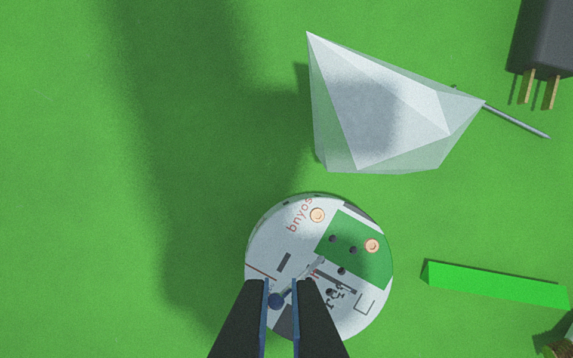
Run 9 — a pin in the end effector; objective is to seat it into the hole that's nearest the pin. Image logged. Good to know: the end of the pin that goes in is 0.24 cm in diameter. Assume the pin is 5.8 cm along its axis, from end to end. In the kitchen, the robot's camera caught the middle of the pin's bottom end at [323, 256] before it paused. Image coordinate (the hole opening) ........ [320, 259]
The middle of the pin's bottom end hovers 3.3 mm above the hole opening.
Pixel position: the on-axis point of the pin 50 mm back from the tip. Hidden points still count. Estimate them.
[284, 293]

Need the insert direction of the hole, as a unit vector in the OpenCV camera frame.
[-0.08, -0.06, 0.99]

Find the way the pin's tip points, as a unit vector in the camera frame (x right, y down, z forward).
[0.34, -0.07, 0.94]

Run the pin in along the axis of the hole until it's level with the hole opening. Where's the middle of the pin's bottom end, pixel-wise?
[322, 254]

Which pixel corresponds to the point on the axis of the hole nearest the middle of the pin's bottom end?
[322, 261]

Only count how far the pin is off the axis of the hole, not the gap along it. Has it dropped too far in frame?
No

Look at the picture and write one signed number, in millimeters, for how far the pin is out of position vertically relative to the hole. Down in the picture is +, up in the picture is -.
-2.4 mm

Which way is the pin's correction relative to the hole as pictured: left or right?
Left

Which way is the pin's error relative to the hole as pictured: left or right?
Right

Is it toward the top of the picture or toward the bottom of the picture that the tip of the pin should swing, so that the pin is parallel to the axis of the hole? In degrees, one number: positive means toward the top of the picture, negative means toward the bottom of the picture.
-1
